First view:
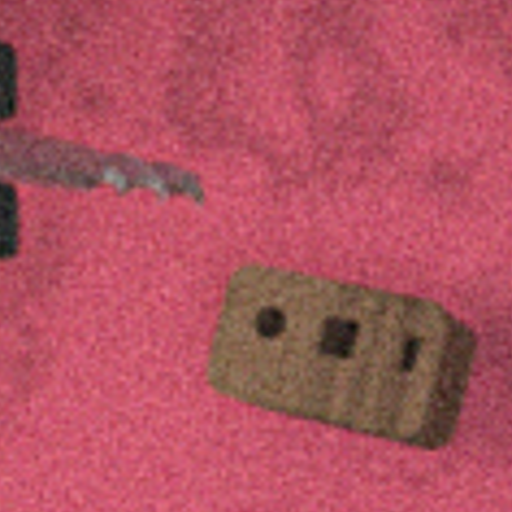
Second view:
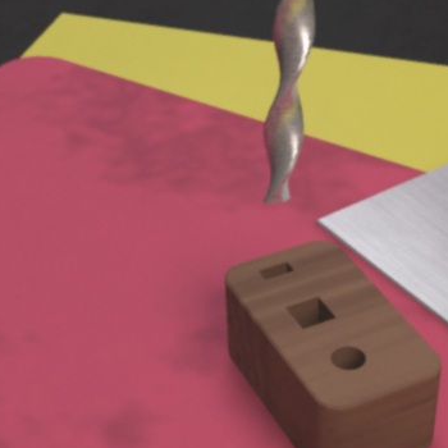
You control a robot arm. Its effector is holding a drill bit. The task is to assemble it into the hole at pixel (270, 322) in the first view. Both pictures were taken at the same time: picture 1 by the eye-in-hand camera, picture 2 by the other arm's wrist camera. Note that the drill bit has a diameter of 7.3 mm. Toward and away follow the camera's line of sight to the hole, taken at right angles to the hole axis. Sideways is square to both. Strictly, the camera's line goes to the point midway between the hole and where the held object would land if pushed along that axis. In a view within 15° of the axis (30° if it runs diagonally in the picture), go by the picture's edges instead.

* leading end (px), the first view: [195, 188]
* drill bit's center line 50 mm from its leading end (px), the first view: [79, 168]
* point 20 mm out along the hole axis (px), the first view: [229, 302]
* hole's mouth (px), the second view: [348, 358]
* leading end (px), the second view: [276, 199]
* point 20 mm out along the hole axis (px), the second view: [351, 285]
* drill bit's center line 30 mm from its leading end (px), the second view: [293, 33]
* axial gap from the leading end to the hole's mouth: 0.045 m
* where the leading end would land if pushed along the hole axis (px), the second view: [278, 379]
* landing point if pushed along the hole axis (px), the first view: [292, 252]
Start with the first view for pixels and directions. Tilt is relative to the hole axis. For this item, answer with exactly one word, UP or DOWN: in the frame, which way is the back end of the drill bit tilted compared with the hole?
DOWN
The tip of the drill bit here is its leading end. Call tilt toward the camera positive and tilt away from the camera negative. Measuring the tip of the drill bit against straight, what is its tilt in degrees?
-14°
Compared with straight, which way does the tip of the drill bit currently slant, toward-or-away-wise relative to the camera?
Away from the camera
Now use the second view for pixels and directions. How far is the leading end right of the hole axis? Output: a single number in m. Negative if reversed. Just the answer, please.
-0.015
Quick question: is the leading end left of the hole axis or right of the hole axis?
left
